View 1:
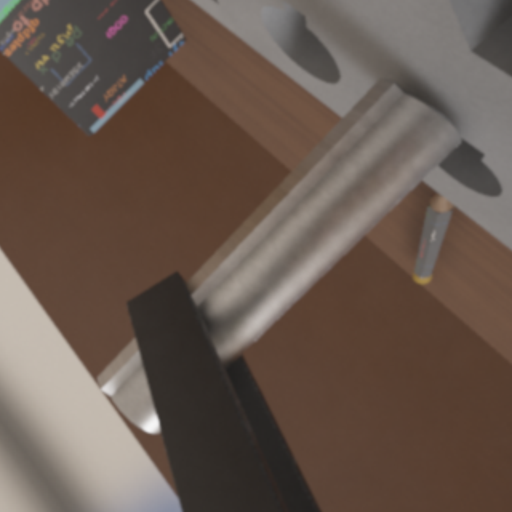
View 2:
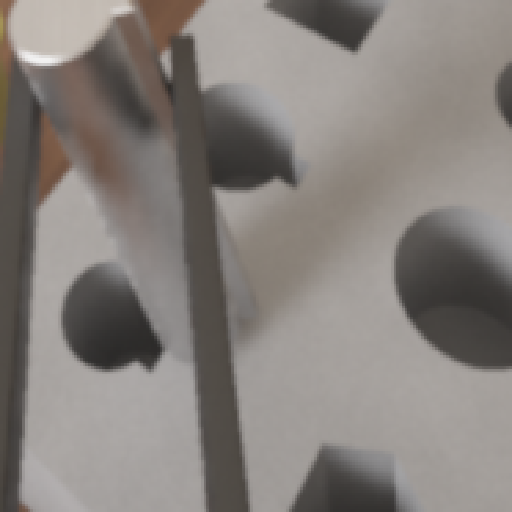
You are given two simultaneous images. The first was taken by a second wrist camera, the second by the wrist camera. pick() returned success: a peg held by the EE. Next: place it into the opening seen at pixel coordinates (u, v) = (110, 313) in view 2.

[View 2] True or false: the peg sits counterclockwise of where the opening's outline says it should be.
True.

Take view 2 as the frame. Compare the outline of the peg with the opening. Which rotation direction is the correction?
Clockwise

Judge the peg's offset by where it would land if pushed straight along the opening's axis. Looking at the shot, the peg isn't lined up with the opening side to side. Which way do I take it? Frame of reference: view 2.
Left

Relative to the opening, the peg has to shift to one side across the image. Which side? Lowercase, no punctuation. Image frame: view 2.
left

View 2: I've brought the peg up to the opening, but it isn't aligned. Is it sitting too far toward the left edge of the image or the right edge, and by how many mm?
The right edge, 12.4 mm

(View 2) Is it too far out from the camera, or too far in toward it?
Too far in toward the camera, 4.3 mm.

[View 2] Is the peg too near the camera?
Yes

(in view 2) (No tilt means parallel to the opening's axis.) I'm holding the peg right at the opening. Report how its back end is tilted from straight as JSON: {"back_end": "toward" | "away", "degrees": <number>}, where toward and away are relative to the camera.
{"back_end": "away", "degrees": 3}

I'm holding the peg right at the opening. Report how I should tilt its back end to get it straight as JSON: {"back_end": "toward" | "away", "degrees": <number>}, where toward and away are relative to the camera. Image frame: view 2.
{"back_end": "toward", "degrees": 3}

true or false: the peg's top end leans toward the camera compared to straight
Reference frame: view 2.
false

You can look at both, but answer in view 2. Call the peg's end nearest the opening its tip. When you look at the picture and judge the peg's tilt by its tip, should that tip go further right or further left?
The tip should go further left.

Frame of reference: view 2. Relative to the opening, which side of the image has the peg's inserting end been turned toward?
Right

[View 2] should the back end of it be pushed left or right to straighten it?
right
